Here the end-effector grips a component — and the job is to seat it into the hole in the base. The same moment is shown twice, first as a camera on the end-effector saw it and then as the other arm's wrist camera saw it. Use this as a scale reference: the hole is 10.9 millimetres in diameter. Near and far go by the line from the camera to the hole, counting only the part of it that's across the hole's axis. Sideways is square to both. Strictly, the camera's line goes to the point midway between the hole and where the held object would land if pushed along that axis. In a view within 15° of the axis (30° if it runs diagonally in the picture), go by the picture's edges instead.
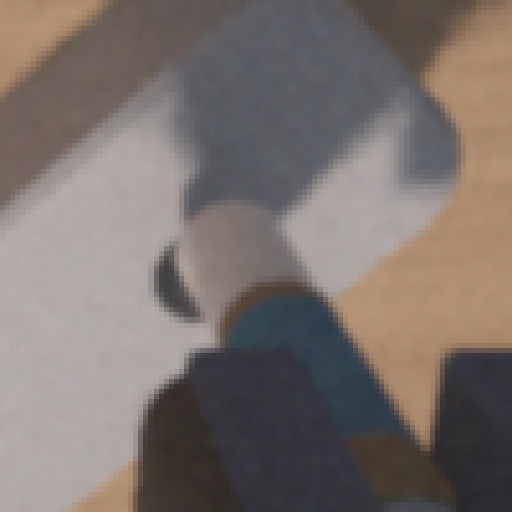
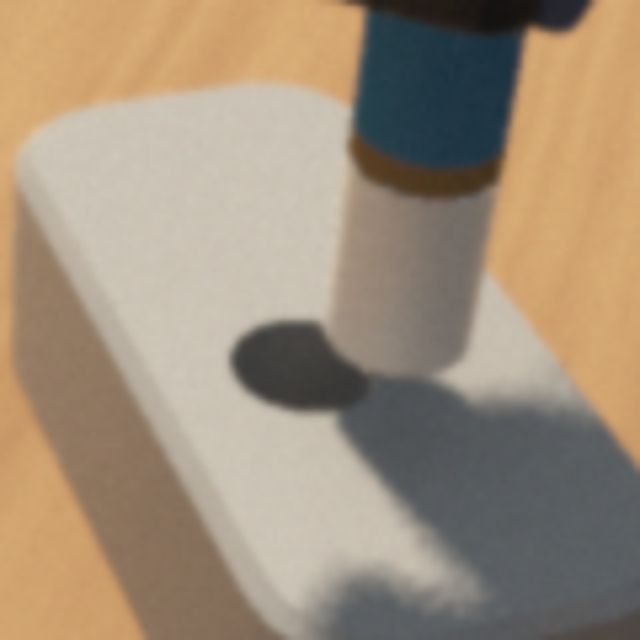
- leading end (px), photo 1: [229, 247]
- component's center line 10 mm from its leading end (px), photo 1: [259, 301]
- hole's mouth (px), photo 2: [304, 365]
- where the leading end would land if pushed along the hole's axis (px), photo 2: [387, 394]
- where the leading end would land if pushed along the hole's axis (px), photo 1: [214, 219]
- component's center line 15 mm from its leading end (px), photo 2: [425, 156]
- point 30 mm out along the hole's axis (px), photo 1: [299, 461]
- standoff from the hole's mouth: 6 mm
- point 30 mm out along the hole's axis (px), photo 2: [349, 3]
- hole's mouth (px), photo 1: [205, 276]
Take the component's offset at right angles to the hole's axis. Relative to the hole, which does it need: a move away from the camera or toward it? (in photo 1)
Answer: away
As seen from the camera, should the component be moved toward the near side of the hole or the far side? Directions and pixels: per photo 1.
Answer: far
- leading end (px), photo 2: [396, 333]
